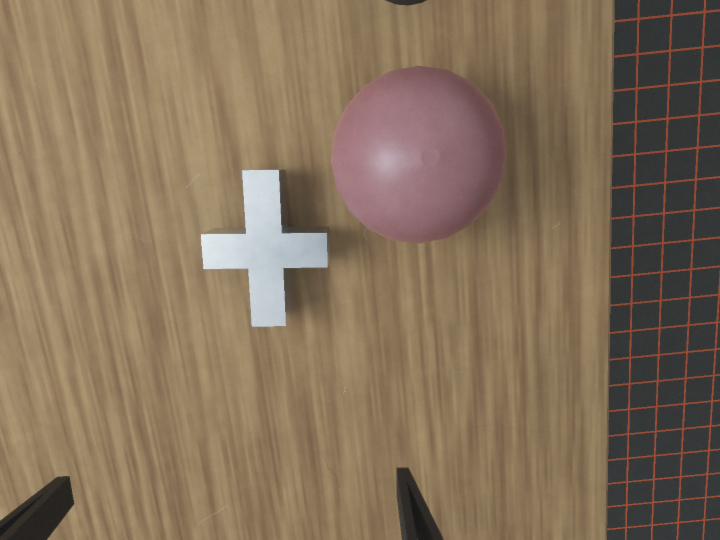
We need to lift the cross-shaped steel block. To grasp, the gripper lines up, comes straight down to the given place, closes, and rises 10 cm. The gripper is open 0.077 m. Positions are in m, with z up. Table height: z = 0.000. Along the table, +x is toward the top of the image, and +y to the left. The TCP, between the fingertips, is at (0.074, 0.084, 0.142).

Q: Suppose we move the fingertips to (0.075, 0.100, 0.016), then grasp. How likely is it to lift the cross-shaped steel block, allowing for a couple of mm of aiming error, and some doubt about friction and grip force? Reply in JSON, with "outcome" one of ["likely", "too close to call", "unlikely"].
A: {"outcome": "likely"}

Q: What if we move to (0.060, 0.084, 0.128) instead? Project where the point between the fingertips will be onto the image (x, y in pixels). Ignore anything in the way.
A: (250, 495)
